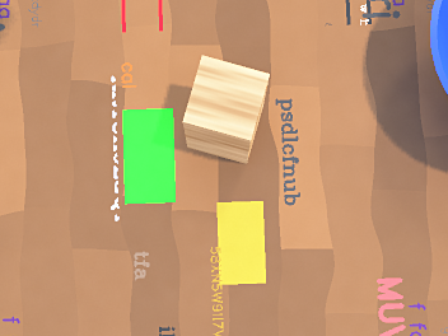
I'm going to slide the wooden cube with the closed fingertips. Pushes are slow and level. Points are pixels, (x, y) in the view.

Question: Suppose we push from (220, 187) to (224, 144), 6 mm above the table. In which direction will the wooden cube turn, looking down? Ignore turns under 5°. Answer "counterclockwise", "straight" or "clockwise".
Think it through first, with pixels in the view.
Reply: In the view, it goes mostly up.
The center of mass is at (225, 113). Projected to the push's height, it's at (225, 122).
The push's line passes through the center of mass.
Pushing up, through the center of mass, slides it with almost no turn.
Answer: straight
